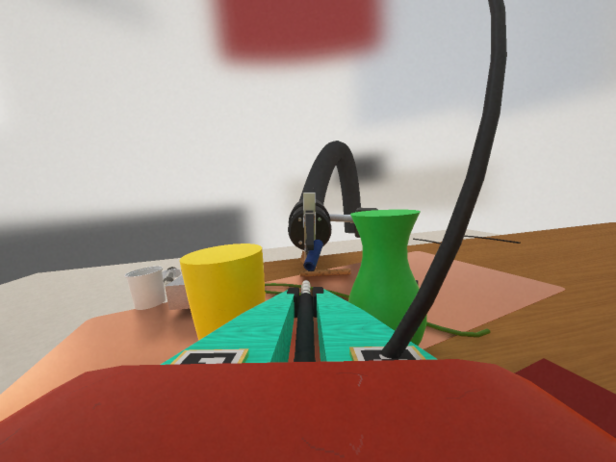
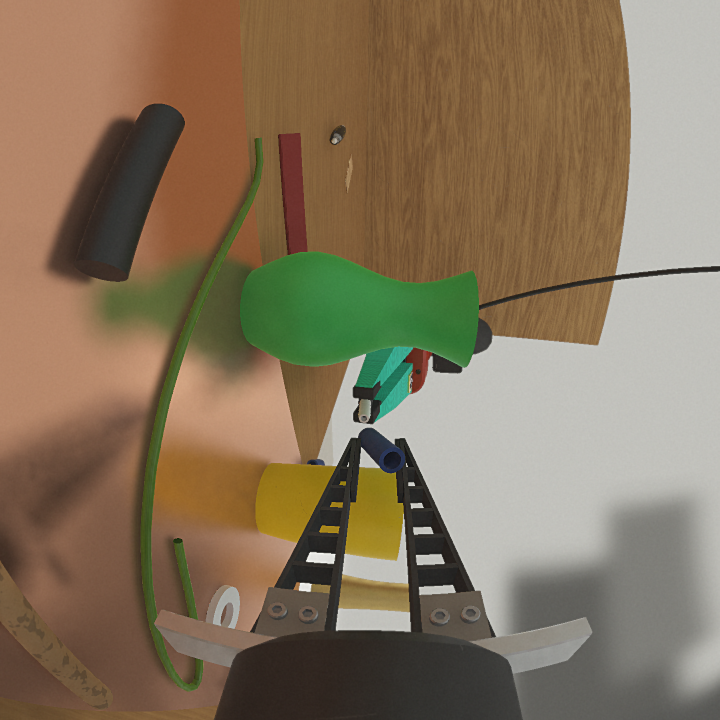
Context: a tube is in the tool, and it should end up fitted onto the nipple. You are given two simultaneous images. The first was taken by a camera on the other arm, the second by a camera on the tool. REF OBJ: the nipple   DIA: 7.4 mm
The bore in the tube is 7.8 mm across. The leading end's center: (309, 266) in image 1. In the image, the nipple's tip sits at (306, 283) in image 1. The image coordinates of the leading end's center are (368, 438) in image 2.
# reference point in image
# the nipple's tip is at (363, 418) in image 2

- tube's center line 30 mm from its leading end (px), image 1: (316, 247)
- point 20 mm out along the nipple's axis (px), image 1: (306, 273)
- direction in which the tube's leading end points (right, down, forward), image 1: [-0.25, 0.50, -0.83]
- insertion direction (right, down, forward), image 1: [0.00, 0.23, -0.97]
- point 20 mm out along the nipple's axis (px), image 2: (362, 435)
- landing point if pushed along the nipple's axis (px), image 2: (369, 414)
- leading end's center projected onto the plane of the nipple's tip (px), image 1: (309, 279)
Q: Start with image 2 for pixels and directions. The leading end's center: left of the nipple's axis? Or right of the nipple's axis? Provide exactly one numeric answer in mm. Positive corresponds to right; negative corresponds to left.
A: 3.2
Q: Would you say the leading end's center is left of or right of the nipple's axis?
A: right
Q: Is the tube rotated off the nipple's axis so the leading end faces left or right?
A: left
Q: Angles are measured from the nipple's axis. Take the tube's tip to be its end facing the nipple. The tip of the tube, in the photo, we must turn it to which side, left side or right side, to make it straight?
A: right
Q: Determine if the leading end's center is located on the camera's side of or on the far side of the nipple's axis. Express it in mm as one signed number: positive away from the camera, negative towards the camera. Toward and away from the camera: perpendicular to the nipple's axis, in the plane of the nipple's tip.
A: -3.1
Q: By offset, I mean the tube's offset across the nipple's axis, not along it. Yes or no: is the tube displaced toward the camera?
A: Yes
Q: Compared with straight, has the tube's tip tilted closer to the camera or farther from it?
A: Farther from the camera.
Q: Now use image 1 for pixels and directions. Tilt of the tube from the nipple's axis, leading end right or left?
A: left
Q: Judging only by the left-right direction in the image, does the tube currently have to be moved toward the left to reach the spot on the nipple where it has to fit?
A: Yes
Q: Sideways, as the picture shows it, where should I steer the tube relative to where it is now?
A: Further left
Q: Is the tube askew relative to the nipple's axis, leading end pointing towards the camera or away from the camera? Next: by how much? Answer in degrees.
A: away, 18.2 degrees
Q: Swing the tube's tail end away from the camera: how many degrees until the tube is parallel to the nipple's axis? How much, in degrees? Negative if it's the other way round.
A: 18.2
